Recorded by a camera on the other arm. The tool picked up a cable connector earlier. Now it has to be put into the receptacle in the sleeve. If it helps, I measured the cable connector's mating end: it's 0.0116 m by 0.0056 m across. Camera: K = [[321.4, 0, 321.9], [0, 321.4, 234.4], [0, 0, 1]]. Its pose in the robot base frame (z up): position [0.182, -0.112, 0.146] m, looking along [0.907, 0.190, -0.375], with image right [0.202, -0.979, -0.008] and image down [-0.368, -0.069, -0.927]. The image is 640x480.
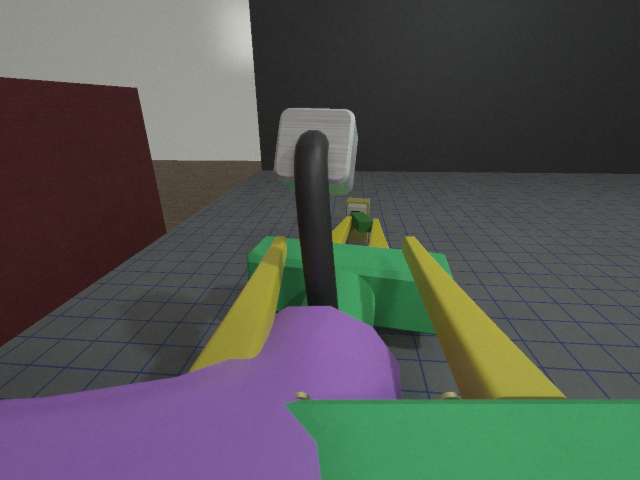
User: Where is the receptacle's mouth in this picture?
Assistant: [356, 213]
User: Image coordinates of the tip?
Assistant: [354, 214]
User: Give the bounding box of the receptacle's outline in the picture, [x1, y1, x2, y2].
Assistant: [350, 210, 361, 216]
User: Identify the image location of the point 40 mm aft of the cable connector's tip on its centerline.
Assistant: [365, 226]
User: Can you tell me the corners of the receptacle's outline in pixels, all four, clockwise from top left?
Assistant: [350, 210], [361, 211], [361, 216], [350, 216]
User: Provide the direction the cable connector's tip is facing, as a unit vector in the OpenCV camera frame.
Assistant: [-0.16, -0.35, 0.92]
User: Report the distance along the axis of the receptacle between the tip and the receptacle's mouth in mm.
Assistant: Hard to tell from this far: roughly 0 to 33 mm. A closer look would help.
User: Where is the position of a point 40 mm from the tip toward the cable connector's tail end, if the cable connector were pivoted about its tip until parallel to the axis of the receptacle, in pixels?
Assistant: [350, 227]
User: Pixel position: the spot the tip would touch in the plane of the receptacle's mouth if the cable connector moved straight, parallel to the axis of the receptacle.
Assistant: [354, 213]
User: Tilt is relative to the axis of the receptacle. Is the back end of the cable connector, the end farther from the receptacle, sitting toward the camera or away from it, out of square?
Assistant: Toward the camera
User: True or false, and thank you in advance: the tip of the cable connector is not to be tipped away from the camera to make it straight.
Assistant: True
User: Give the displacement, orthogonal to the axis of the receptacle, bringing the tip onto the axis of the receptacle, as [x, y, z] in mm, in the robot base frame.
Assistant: [0.0, -1.4, 0.2]
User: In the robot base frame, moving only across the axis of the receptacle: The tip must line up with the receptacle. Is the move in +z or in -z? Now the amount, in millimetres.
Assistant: +z, 0.2 mm
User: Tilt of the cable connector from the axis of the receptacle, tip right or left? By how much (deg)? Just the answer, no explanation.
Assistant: left, 20 degrees
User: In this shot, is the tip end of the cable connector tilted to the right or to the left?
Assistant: It's tilted to the left.
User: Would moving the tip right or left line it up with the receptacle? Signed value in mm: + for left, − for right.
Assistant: -1.2
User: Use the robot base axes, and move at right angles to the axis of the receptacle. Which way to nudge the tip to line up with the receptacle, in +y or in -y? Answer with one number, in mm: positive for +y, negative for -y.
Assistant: -1.4
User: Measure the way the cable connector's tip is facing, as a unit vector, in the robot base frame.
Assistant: [0.93, 0.36, -0.02]
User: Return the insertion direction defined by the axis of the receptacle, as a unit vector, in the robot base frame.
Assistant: [1.00, 0.00, 0.00]
